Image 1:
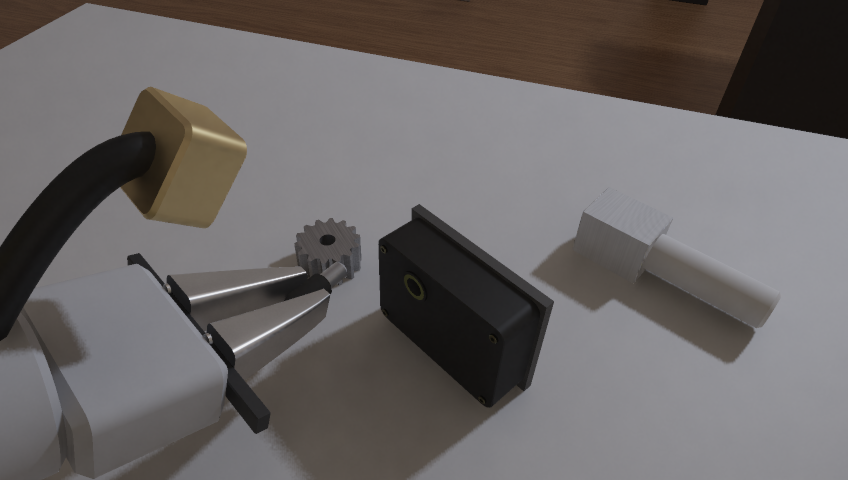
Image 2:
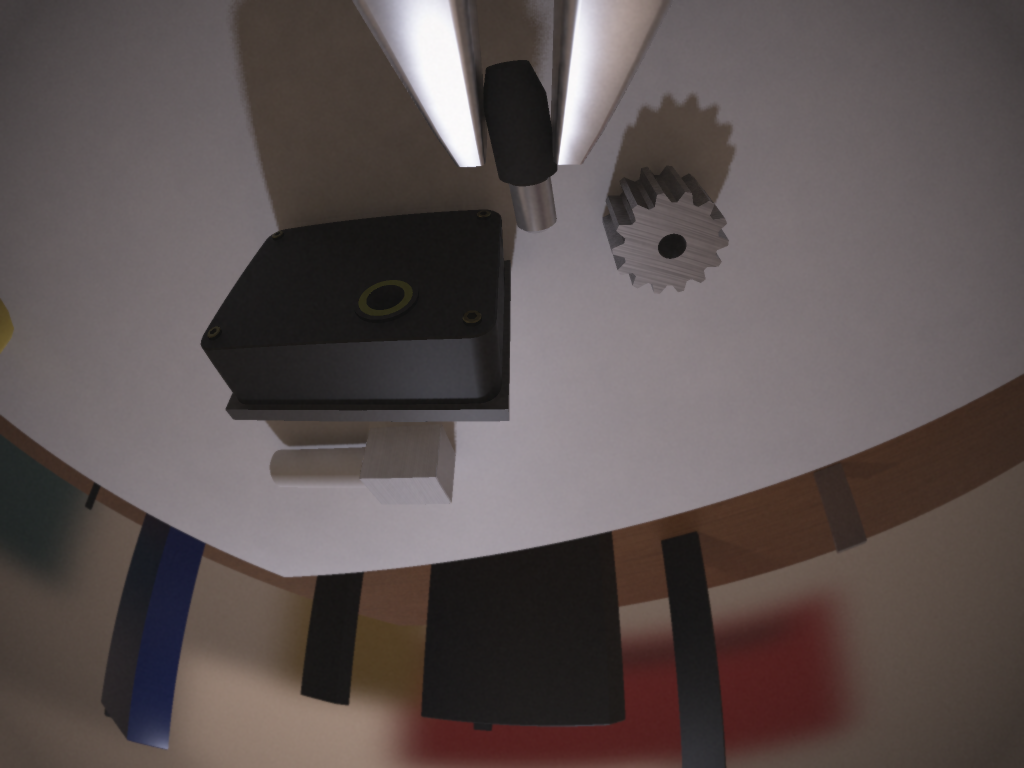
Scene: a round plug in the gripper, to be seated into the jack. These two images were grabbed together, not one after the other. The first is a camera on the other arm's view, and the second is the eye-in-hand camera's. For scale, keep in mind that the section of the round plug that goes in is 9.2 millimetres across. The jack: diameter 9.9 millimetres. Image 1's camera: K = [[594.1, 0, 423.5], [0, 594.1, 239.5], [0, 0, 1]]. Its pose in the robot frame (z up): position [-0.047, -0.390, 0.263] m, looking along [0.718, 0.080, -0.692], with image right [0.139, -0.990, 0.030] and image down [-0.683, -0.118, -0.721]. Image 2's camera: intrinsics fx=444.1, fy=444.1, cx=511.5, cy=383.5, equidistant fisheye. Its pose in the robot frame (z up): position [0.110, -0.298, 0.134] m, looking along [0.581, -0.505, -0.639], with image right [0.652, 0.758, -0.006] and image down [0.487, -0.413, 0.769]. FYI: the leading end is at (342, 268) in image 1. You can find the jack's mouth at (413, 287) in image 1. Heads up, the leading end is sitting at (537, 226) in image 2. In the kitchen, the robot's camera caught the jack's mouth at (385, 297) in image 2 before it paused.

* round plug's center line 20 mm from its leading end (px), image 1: (313, 291)
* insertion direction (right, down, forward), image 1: [0.73, -0.46, 0.51]
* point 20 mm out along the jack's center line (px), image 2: (366, 228)
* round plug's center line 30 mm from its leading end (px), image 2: (514, 101)
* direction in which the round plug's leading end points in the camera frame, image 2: [0.18, 0.63, 0.75]
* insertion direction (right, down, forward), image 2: [0.03, 0.64, 0.77]
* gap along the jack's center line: 14.3 mm
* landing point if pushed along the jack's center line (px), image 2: (537, 275)
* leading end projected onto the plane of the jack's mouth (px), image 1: (364, 254)
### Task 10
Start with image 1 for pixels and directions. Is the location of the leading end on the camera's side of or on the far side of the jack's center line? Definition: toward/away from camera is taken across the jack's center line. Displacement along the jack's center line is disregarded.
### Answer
far side
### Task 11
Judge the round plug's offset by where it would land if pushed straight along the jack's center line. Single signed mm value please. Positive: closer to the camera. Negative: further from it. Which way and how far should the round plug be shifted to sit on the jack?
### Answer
27.4
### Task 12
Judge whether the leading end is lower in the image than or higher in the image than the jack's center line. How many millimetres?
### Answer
higher, 26.6 mm
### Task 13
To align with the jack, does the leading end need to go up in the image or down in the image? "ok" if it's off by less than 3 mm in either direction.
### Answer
down
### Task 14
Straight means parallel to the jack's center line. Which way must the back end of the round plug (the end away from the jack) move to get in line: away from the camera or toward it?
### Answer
Away from the camera
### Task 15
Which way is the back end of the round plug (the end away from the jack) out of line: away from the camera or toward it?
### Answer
Toward it
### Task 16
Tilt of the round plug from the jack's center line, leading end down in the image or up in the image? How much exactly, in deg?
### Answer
up, 7°
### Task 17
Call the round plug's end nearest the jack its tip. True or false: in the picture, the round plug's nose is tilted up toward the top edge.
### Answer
True
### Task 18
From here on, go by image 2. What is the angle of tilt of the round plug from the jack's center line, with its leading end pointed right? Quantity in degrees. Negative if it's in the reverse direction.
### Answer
8
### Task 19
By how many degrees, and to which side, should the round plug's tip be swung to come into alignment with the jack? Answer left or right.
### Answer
8 degrees, left
